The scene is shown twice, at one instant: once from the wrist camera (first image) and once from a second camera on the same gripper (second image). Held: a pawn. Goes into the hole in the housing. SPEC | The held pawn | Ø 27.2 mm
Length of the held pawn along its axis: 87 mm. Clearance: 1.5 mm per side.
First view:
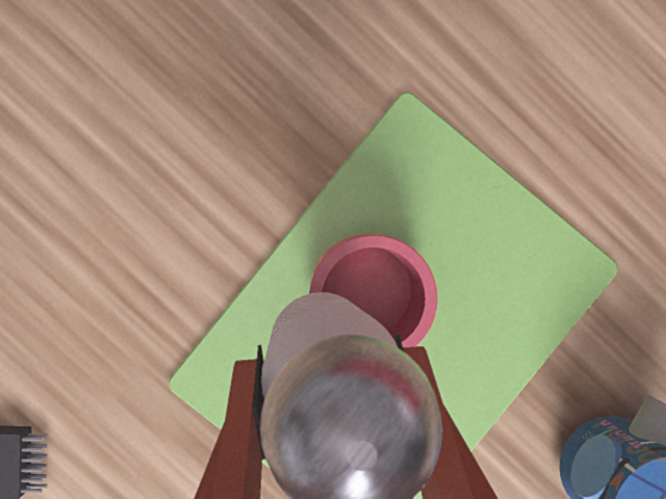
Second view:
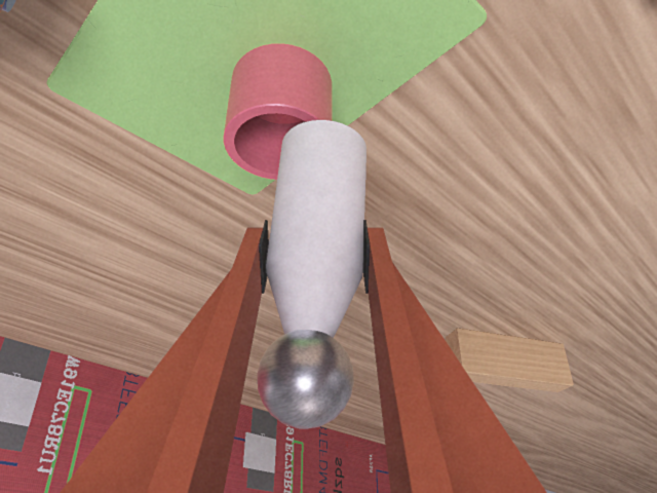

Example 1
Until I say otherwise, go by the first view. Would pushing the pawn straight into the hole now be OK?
No. Tilt the pawn's back end 3° left and 3° down in the image, pivoting on its leading end. Shift the pawn 15.3 mm right and 10.4 mm up in the image. Then push it straight in.
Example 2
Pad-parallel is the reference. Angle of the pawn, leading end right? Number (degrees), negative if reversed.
-3
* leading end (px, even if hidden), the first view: (320,342)
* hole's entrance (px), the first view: (373,299)
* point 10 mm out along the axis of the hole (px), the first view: (377,303)
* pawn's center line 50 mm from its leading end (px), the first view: (335,383)
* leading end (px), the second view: (324,148)
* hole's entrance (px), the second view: (278,145)
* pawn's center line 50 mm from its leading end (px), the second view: (312,289)
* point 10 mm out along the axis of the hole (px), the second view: (276,167)
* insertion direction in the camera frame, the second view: [0.00, -0.84, 0.54]
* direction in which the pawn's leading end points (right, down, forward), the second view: [0.06, -0.86, 0.50]
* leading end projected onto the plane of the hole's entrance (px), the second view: (324,126)
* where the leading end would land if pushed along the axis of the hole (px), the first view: (320,335)
